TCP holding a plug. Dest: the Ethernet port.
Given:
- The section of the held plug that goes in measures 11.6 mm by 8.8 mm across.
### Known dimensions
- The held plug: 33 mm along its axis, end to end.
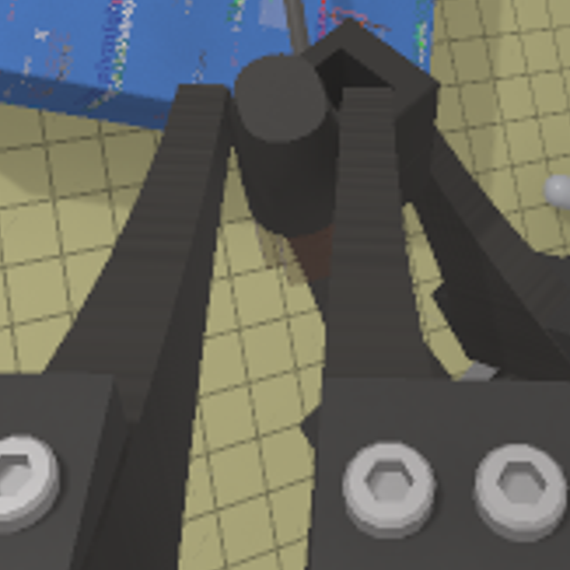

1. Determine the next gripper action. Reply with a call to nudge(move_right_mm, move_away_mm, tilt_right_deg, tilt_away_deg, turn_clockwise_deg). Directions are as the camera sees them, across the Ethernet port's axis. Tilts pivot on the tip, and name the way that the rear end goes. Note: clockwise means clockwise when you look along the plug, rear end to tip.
nudge(7.6, 28.2, 2, 1, -28)
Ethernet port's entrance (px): (352, 80)
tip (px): (302, 243)
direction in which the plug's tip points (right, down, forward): [0.01, 0.63, 0.78]
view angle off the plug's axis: 29°
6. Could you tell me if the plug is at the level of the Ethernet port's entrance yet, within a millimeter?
yes
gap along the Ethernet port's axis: 1 mm
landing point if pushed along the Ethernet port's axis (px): (302, 246)
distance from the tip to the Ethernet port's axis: 29 mm
